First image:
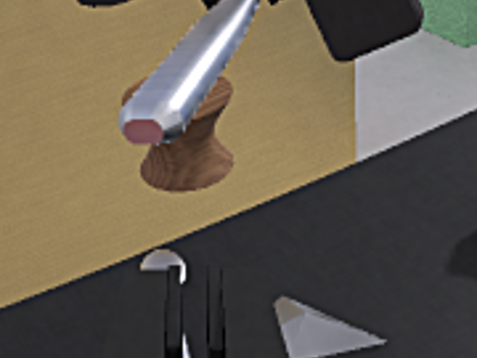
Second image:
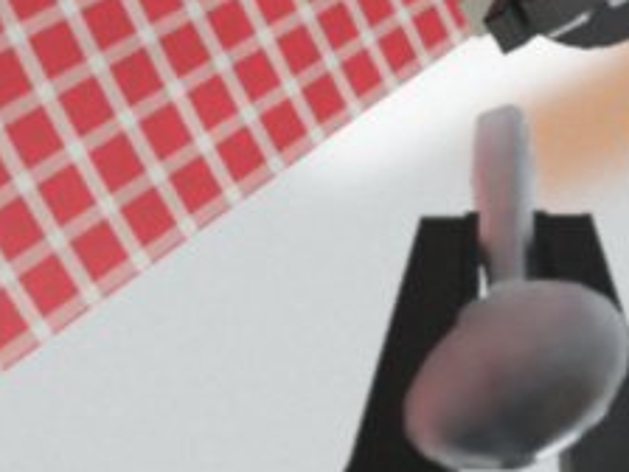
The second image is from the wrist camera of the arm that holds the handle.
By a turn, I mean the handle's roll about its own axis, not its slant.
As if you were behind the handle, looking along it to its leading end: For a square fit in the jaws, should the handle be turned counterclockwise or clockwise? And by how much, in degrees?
Clockwise, 18°
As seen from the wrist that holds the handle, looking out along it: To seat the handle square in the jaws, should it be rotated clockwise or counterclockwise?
Clockwise
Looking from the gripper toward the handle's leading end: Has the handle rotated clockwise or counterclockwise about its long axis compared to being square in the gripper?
Counterclockwise
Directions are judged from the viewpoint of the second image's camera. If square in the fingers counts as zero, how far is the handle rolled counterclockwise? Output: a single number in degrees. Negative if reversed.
+18
